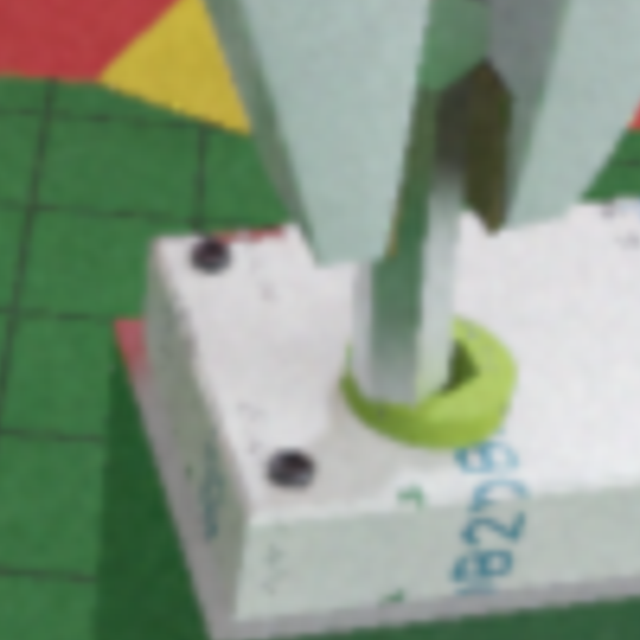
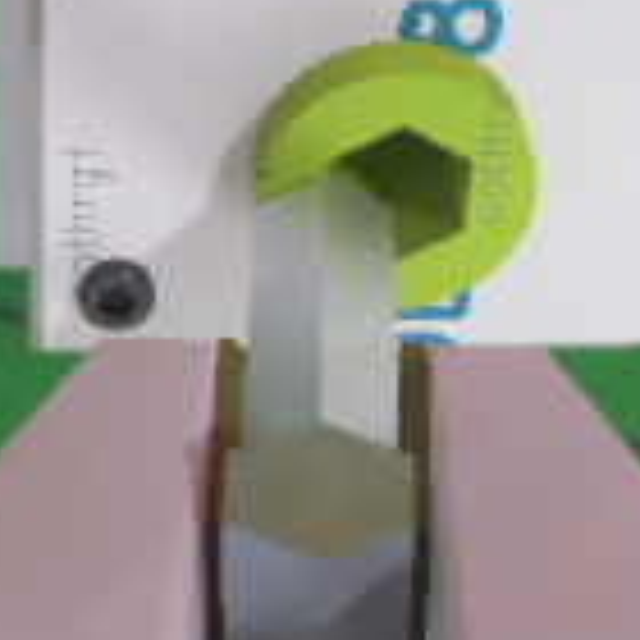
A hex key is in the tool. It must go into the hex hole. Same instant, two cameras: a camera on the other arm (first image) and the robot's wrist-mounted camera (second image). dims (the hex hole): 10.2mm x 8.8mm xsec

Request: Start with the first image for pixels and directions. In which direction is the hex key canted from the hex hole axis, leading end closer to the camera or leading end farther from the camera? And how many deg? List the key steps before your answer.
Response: If it were straight, the hex key would be seen about 50° from end-on
It's seen about 48° from end-on
Its back end leans 50 - 48 = 2° closer to the camera, so its leading end points farther from the camera
Answer: farther, 2°
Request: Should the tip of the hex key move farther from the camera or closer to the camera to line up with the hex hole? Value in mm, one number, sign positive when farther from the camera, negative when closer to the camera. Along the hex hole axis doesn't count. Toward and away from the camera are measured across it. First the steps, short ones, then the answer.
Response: The first image: leading end at [398, 377], hex hole at [432, 362]
The second image: leading end at [323, 235], hex hole at [397, 196]
Let g be the gap along the axis, d the offset away from the first image's camera, and s the offset to the right in the first image
s ≈ -2.9 mm
In the first image it looks -2.2 mm out along the axis: 0.78 g + 0.63 d + 0.01 s = -2.2
In the second image it looks 1.3 mm out along the axis: 0.57 g - 0.63 d + 0.53 s = 1.3
Solving: g = 0.5 mm, d = -4.1 mm
Answer: 4.1
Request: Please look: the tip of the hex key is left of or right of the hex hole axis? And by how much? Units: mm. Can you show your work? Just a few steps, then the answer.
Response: Leading end at [398, 377], hex hole at [432, 362]
Gap along the axis ≈ 0.6 mm
Pushed straight in, it lands at [397, 382]
Its miss has a component of 29.9 px left
Scale that way ≈ 10.14 px/mm
Offset = 29.9 / 10.14 = 2.9 mm
Answer: left, 2.9 mm
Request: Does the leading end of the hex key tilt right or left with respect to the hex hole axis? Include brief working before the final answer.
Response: Leading end at [398, 377]
30 mm back along its center line: [414, 123]
If it were straight, that would be at [451, 119]
The difference has a component of 35.4 px left
At about 11.49 px/mm, that's 35.4 / 11.49 = 3.1 mm
Its back end leans asin(3.1 / 30) = 6° that way, so its leading end points right
Answer: right
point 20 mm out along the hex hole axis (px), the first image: [468, 198]
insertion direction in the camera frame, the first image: [-0.06, 0.71, 0.70]
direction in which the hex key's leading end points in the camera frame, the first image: [0.05, 0.69, 0.72]
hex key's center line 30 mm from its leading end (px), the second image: [317, 563]
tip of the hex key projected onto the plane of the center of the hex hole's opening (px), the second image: [322, 230]
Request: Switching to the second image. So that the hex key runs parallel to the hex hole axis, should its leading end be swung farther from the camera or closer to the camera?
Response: closer
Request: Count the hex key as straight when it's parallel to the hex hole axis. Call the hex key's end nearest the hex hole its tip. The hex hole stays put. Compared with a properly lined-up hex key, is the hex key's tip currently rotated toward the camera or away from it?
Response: The tip is rotated 2° away from the camera.
